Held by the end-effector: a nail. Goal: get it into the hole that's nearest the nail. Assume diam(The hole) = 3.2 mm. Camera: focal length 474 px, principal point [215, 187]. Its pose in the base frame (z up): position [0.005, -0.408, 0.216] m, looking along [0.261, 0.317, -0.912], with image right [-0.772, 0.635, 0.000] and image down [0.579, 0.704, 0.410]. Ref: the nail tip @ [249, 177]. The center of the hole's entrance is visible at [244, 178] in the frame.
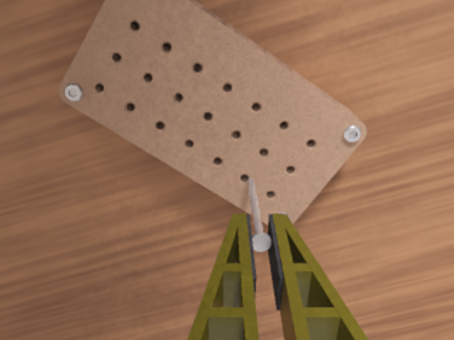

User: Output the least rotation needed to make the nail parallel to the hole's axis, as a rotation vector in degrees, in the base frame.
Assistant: [0, 0, 0]
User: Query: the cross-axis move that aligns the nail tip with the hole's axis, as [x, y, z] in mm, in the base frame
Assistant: [2.2, -0.4, 0.0]
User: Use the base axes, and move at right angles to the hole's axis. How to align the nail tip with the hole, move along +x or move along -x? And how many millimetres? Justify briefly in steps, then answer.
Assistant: Move right ≈ -2.2 mm, along [-0.87, 0.50, 0.00]
Move farther from the camera ≈ 0.7 mm, along [0.50, 0.87, 0.00]
x: -2.2 × -0.87 + 0.7 × 0.5 = 2.3 mm
Answer: 2.3 mm +x
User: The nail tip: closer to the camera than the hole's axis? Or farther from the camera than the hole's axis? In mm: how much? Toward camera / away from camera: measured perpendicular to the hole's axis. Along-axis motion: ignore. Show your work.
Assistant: Leading end at [249, 177], hole at [244, 178]
Gap along the axis ≈ 1.2 mm
Pushed straight in, it lands at [249, 176]
Its miss has a component of 1.7 px closer to the camera
Scale that way ≈ 2.3 px/mm
Offset = 1.7 / 2.3 = 0.7 mm
Answer: 0.7 mm closer
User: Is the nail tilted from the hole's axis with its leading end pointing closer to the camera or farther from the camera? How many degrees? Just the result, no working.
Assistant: 0 degrees
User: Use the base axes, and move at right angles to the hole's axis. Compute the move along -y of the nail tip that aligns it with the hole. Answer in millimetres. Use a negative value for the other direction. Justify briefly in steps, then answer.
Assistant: Move right ≈ -2.2 mm, along [-0.87, 0.50, 0.00]
Move farther from the camera ≈ 0.7 mm, along [0.50, 0.87, 0.00]
y: -2.2 × 0.5 + 0.7 × 0.87 = -0.5 mm
Answer: 0.5
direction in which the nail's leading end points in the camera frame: [0.00, -0.41, 0.91]
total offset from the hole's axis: 2.3 mm
